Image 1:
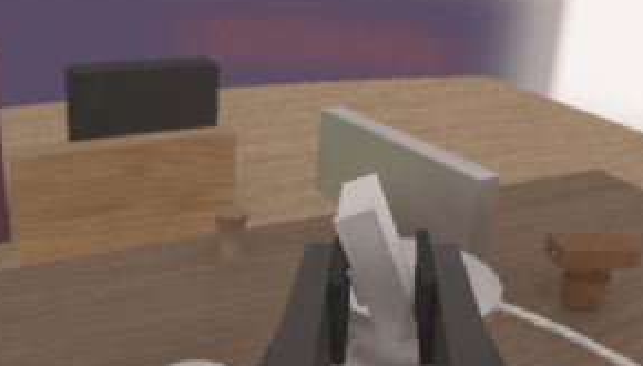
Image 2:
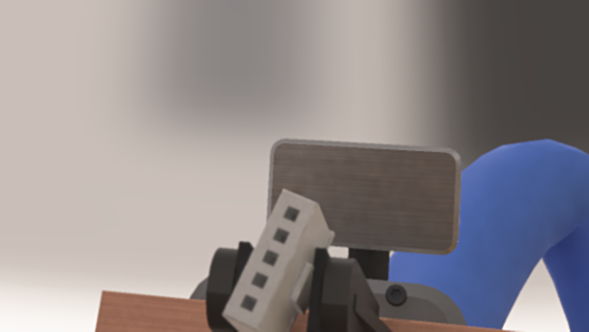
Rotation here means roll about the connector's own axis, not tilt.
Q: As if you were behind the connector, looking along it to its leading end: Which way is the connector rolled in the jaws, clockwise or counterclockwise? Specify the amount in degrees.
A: counterclockwise, 19°
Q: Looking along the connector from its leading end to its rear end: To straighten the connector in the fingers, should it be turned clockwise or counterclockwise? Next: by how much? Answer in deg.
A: counterclockwise, 19°
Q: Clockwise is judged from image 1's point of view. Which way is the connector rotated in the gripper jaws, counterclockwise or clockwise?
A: counterclockwise
